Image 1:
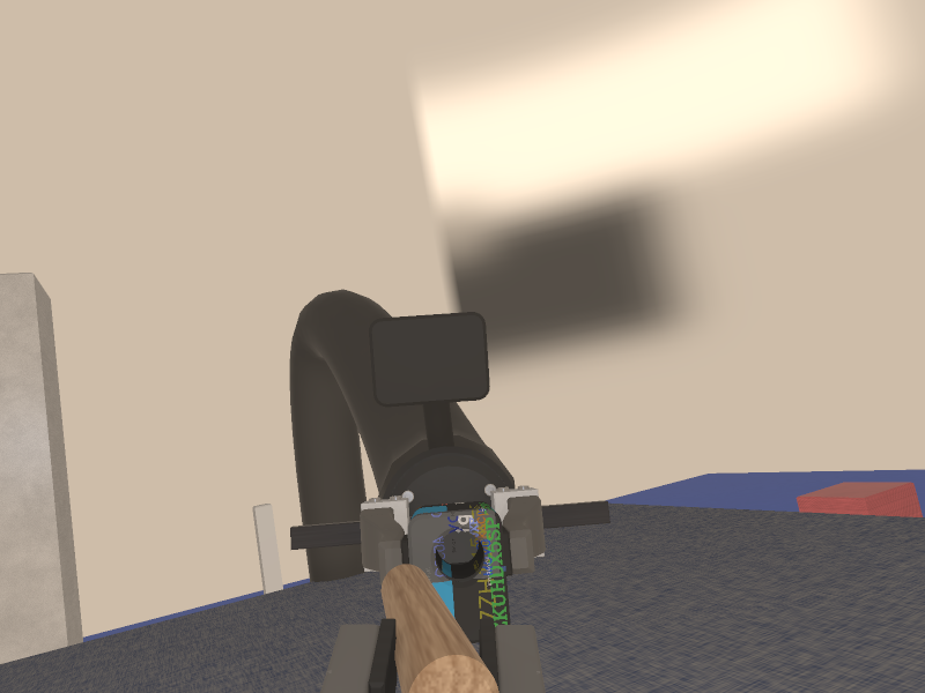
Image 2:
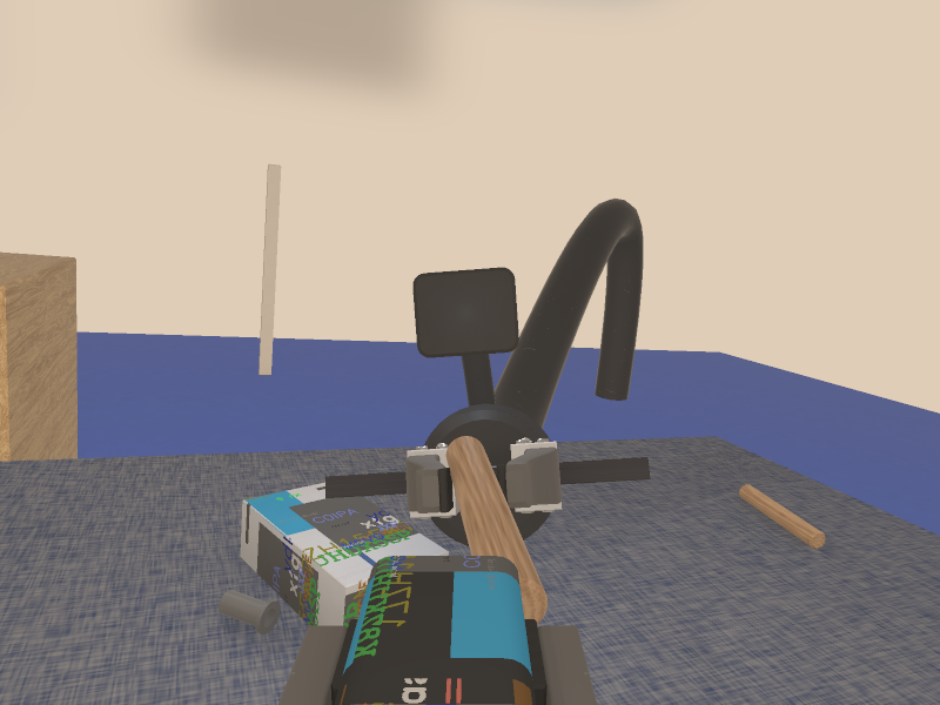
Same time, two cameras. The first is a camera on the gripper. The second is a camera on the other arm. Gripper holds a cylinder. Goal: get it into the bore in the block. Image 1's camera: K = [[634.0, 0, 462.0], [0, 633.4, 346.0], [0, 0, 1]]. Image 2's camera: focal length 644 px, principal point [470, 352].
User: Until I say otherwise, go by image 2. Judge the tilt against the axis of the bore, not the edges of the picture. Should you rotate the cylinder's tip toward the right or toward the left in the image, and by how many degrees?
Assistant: Toward the left, 8°

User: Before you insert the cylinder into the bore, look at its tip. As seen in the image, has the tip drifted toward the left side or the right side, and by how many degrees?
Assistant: The right side, 8 degrees

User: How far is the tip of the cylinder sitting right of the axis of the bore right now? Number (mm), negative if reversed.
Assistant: 13.8

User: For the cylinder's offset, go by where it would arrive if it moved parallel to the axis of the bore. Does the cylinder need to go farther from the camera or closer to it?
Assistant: Closer to the camera, by 5.3 mm.

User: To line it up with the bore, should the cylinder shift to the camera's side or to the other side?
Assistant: the camera's side

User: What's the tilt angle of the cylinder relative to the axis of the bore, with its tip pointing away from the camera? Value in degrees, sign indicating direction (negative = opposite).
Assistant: 0
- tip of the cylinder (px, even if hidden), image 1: [405, 588]
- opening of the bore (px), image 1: [460, 557]
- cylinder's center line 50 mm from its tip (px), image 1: [428, 644]
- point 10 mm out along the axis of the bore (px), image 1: [461, 563]
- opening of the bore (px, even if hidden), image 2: [440, 612]
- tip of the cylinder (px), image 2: [518, 609]
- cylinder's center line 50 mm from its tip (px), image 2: [478, 493]
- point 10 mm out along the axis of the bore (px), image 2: [443, 580]
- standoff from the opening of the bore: 8.3 mm
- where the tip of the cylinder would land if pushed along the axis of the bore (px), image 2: [521, 638]
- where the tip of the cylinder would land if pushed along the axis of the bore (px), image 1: [407, 581]
